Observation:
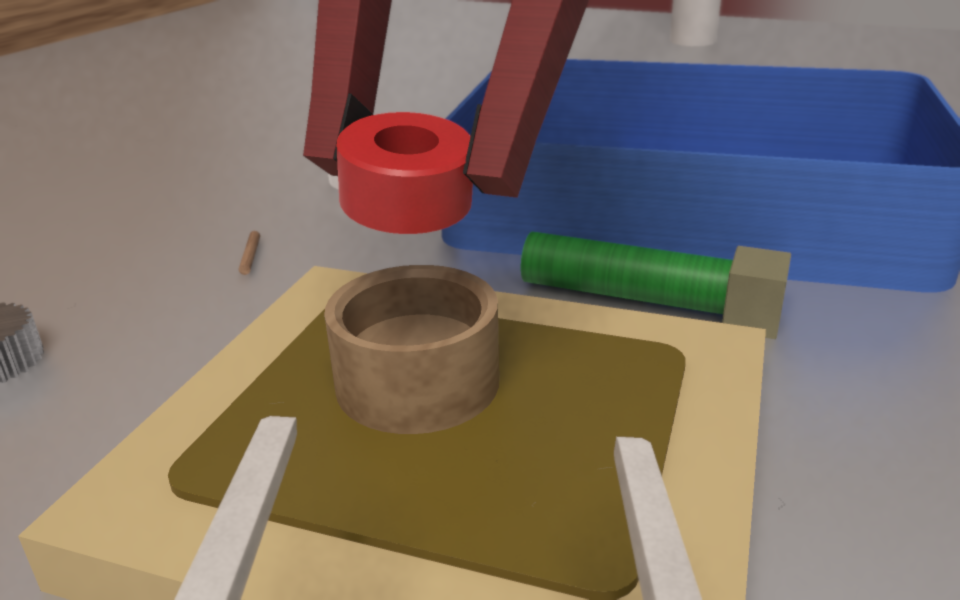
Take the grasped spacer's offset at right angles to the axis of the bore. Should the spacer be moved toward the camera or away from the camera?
toward the camera
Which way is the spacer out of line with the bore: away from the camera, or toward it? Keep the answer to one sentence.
It is out of line away from the camera.
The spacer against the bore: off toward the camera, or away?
away
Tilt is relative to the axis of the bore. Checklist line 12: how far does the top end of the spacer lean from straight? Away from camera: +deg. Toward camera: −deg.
-8°
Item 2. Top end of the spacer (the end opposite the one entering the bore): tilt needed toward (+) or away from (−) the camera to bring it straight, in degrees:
-8°
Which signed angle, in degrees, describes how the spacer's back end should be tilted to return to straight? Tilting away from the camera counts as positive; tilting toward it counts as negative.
+8°
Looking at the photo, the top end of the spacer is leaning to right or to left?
right
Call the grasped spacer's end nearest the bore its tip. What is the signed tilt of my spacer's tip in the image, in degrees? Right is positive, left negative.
-4°
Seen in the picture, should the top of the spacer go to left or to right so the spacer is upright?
left
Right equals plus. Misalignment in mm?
1 mm
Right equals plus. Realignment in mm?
-1 mm
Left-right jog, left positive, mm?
1 mm
